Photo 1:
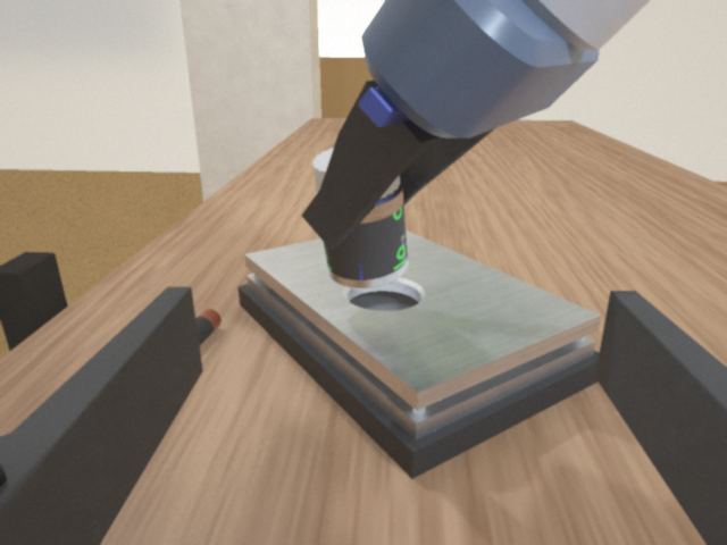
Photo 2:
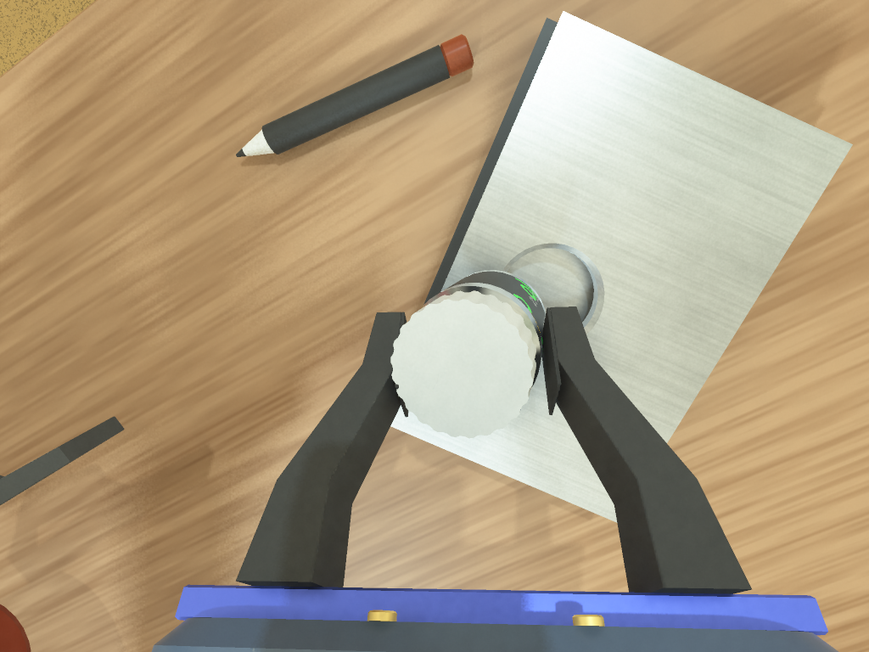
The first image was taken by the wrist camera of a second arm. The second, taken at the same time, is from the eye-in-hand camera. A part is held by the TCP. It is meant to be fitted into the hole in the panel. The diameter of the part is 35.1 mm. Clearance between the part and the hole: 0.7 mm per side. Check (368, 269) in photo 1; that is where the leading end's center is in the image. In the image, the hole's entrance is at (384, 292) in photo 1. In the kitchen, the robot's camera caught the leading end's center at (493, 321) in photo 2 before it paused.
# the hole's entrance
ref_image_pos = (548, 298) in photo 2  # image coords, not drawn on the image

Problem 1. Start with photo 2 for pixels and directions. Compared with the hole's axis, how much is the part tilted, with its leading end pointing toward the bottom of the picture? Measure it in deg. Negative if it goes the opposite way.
0.2

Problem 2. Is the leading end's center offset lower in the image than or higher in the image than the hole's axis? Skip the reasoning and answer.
Lower
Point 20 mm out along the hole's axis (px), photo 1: (384, 254)
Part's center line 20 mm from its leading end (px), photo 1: (363, 229)
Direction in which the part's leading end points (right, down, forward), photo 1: [0.11, 0.84, 0.53]
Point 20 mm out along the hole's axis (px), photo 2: (558, 309)
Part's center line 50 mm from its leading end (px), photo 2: (460, 368)
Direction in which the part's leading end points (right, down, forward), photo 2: [0.26, -0.22, 0.94]
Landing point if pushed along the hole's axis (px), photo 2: (490, 309)
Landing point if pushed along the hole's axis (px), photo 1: (368, 311)

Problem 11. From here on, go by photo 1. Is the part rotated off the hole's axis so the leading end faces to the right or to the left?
Right

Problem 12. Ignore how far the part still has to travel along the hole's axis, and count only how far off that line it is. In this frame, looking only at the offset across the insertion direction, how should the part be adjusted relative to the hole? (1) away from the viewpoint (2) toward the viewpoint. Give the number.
1
